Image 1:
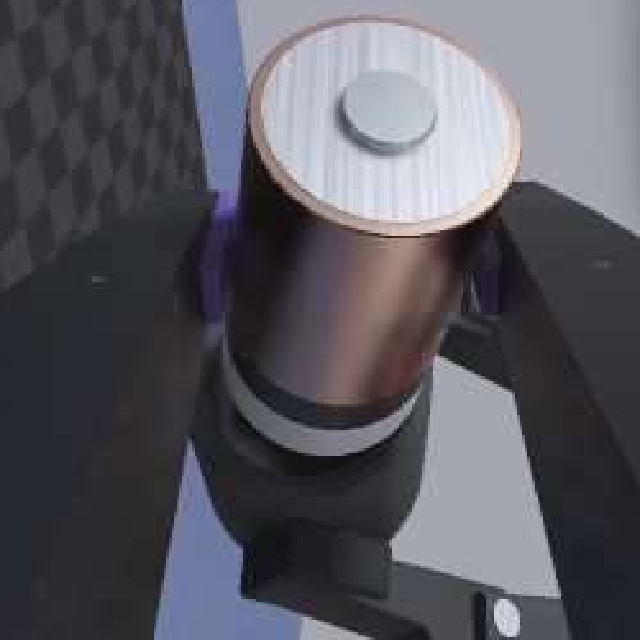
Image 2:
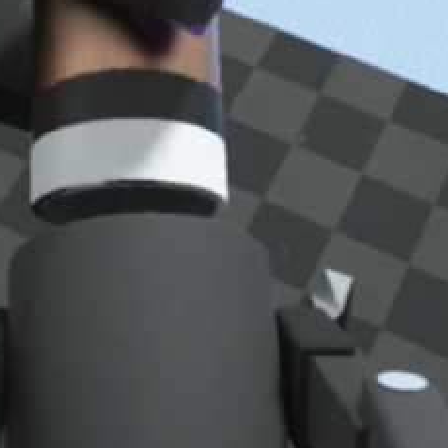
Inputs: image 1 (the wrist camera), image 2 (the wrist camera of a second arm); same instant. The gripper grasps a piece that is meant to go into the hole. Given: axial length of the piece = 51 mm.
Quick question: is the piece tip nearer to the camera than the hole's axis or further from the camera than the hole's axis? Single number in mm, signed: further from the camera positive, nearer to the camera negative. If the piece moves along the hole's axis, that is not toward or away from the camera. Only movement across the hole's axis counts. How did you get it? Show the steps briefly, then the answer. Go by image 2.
Image 2: tip at (128, 210), hole at (137, 264)
Image 1: tip at (323, 354), hole at (305, 367)
Let g be the gap along the axis, d the offset away from image 2's camera, and s the offset to the right in image 2
s ≈ -0.9 mm
In image 2 it looks 7.1 mm out along the axis: 0.94 g - 0.35 d = 7.1
In image 1 it looks 2.5 mm across the axis (right is positive): -0.98 d + 0.21 s = 2.5
Solving: g = 6.5 mm, d = -2.7 mm
=> -2.7
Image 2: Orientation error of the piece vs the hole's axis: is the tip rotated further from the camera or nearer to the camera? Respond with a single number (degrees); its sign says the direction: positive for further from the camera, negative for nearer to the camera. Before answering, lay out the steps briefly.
Tip at (128, 210)
20 mm back along its center line: (125, 72)
If it were straight, that would be at (123, 82)
The difference has a component of 11.3 px nearer to the camera
At about 3.78 px/mm, that's 11.3 / 3.78 = 3.0 mm
Its rear end leans asin(3.0 / 20) = 9° that way, so its tip points further from the camera
=> 9
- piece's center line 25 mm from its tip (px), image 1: (350, 253)
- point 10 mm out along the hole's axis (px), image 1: (301, 333)
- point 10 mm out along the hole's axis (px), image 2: (134, 195)
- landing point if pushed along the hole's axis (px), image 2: (130, 256)
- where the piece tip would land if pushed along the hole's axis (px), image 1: (325, 375)
